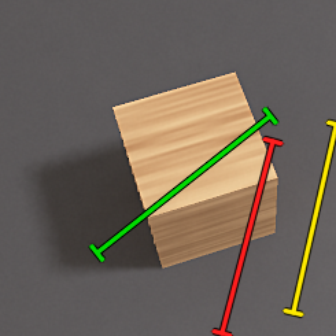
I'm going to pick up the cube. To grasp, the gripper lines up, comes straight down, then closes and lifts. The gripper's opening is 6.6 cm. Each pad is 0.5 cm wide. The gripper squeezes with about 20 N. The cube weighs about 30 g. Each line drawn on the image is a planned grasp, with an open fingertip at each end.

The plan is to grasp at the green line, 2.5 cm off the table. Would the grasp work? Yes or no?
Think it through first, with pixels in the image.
Open fingertips: [97, 252] and [270, 115]
Way in: clear.
The fingers overlap it by 1.2 cm from their tips.
Width at the pads: 4.2 cm
Once gripped, the pads press on it about 20° from head-on.
Weight: about 30 g
Center of mass: [197, 173], 0.4 cm horizontally from the middle of where it's gripped
The pads can hold that.
Answer: Yes
